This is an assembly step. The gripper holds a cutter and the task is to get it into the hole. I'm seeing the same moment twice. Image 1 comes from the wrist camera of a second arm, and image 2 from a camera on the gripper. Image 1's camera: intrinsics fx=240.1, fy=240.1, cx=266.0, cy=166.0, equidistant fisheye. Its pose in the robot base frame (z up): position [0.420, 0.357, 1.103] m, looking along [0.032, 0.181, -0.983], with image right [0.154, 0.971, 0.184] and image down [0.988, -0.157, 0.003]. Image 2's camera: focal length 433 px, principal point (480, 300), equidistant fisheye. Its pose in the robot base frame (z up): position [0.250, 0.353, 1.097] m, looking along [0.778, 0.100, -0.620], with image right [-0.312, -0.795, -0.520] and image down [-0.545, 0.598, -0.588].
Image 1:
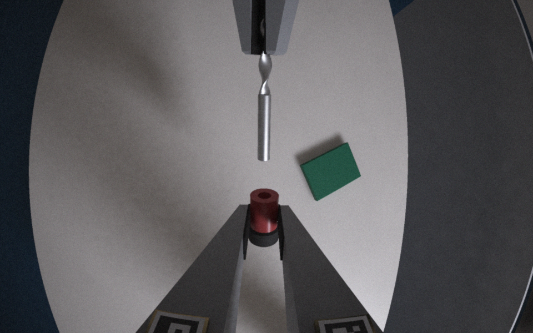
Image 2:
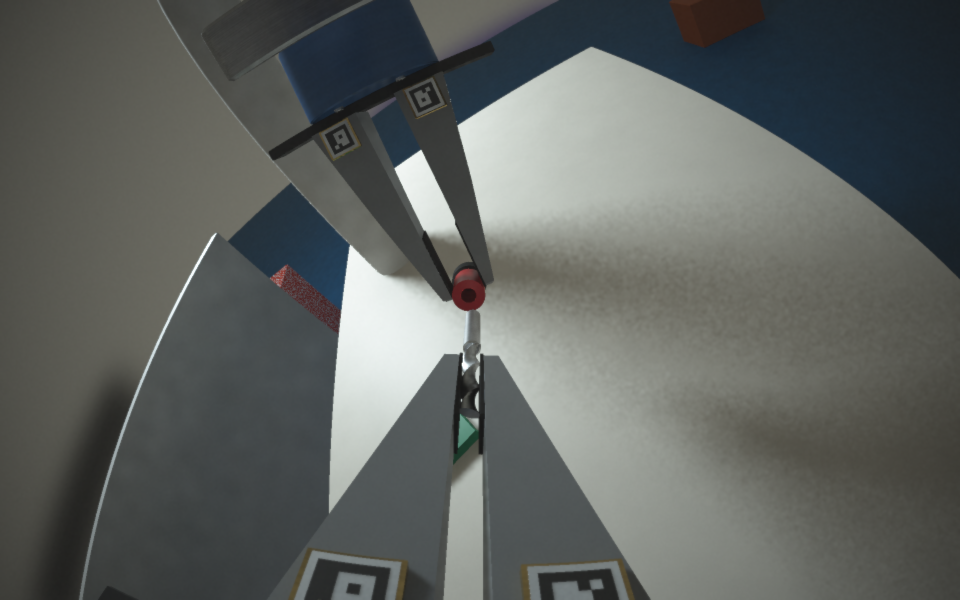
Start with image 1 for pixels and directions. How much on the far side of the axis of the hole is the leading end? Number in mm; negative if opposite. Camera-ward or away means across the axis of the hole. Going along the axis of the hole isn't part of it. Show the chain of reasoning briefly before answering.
Image 1: leading end at (263, 159), hole at (264, 195)
Image 2: leading end at (473, 316), hole at (468, 295)
Let g be the gap along the axis, d the offset away from image 1's camera, and s the offset to the right in image 1
s ≈ -1.0 mm
In image 1 it looks 22.1 mm out along the axis: 0.86 g + 0.5 d = 22.1
In image 2 it looks 10.4 mm out along the axis: 0.32 g + 0.84 d + 0.43 s = 10.4
Solving: g = 23.4 mm, d = 4.0 mm
Final answer: 4.0
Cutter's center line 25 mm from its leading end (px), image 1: (264, 120)
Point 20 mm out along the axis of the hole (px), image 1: (265, 166)
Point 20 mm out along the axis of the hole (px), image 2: (467, 307)
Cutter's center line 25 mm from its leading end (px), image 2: (472, 334)
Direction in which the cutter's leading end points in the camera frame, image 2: [0.00, -0.31, 0.95]
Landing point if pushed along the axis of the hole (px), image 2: (473, 301)
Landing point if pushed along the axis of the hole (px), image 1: (262, 192)
